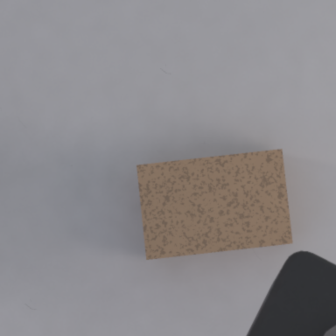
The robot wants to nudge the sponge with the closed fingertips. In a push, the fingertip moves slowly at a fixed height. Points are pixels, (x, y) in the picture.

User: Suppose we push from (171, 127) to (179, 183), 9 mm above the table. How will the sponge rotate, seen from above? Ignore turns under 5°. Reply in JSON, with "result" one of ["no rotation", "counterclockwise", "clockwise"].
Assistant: {"result": "counterclockwise"}

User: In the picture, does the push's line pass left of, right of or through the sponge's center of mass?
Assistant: Left of it
